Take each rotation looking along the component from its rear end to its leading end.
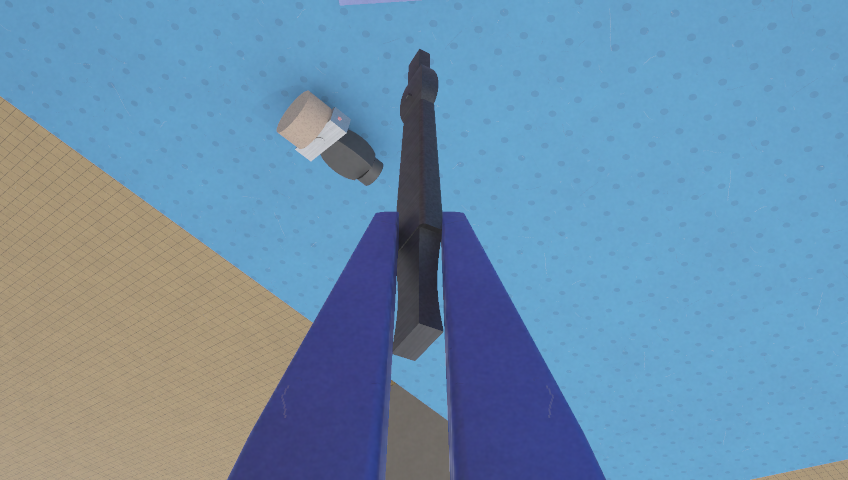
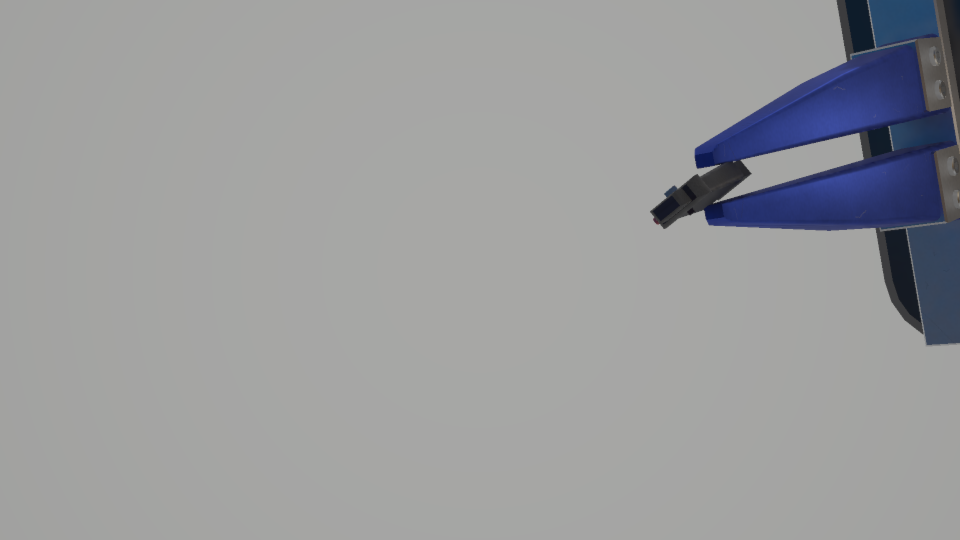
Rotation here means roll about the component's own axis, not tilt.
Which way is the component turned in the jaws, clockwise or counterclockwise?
clockwise

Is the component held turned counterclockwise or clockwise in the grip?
clockwise
